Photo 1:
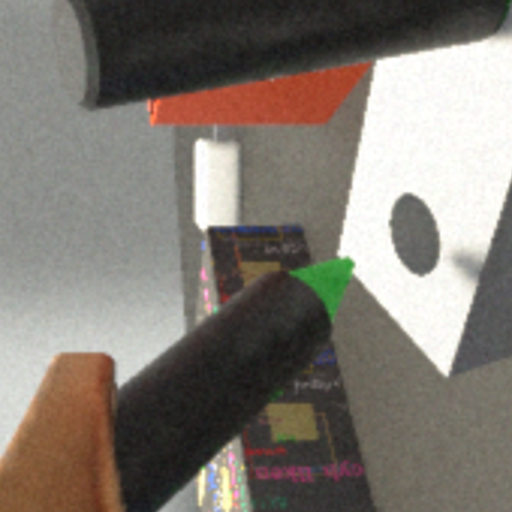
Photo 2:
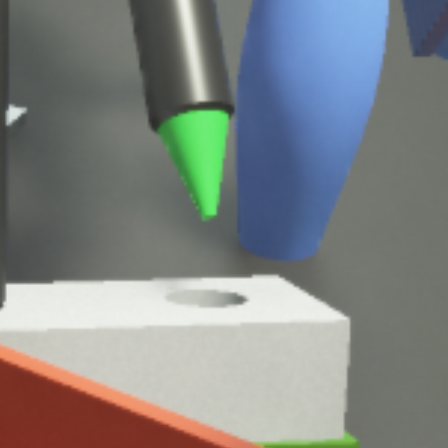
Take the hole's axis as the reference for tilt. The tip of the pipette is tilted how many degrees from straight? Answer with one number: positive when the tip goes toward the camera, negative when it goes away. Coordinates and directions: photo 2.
+27°
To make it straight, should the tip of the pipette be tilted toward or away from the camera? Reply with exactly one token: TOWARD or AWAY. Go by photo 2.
AWAY
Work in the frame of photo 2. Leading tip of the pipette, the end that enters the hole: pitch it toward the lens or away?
Away
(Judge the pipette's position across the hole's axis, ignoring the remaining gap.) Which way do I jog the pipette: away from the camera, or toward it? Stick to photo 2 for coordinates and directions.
toward
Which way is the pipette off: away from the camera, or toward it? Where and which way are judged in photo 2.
away
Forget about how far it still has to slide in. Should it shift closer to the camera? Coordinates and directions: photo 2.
Yes
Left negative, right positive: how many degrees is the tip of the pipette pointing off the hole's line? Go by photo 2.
11°
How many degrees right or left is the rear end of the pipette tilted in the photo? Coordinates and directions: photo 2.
11° left.
